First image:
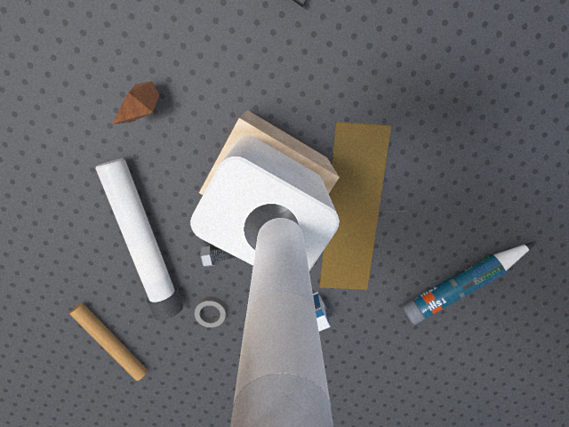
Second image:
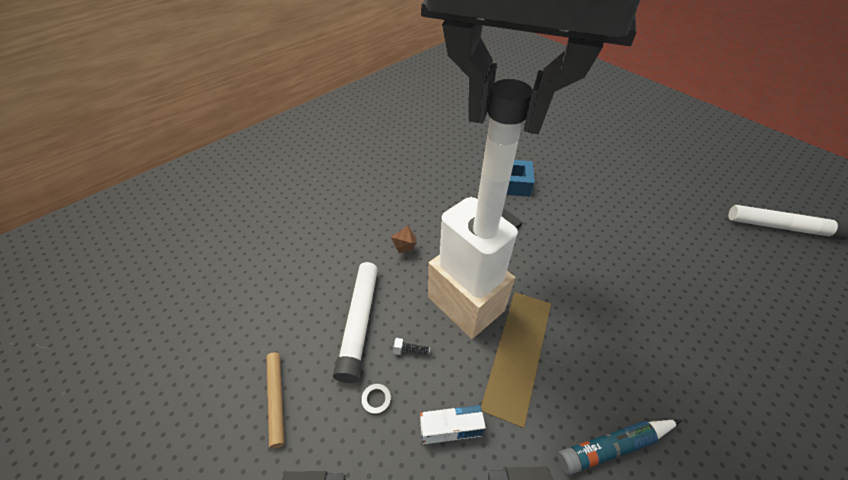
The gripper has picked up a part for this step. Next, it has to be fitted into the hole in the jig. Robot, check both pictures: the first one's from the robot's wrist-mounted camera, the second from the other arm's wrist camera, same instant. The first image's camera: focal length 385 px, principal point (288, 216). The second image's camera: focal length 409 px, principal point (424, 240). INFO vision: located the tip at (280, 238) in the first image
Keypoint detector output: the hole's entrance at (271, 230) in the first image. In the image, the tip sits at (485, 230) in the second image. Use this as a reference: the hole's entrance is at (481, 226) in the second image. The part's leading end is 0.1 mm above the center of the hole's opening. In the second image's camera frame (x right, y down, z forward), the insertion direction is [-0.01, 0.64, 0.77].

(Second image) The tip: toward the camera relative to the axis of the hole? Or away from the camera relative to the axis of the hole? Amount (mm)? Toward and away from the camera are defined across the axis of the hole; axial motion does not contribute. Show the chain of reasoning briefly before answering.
The second image: tip at (485, 230), hole at (481, 226)
The first image: tip at (280, 238), hole at (271, 230)
Let g be the gap along the axis, d the offset away from the second image's camera, and s the offset to the right in the second image
s ≈ 3.0 mm
In the second image it looks -2.6 mm out along the axis: 0.68 g + 0.74 d - 0.01 s = -2.6
In the first image it looks 3.1 mm out along the axis: 0.36 g - 0.92 d - 0.14 s = 3.1
Solving: g = 0.3 mm, d = -3.7 mm
Answer: 3.7 mm toward
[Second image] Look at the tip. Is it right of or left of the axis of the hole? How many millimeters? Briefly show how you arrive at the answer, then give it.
Tip at (485, 230), hole at (481, 226)
Gap along the axis ≈ 0.1 mm
Pushed straight in, it lands at (485, 230)
Its miss has a component of 4.3 px right
Scale that way ≈ 1.44 px/mm
Offset = 4.3 / 1.44 = 3.0 mm
Answer: 3.0 mm right
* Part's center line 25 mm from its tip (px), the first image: (280, 270)
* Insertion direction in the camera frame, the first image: [-0.02, -0.33, 0.94]
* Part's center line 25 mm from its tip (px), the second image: (490, 205)
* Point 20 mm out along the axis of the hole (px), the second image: (485, 206)
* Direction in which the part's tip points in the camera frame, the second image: [-0.01, 0.64, 0.77]
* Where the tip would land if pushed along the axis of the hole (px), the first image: (280, 238)
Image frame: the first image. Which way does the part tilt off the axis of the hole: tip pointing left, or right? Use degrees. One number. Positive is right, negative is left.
0
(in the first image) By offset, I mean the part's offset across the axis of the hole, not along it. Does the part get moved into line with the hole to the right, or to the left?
left
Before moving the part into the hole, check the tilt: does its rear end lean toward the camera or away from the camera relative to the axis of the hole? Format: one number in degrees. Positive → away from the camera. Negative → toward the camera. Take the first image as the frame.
0
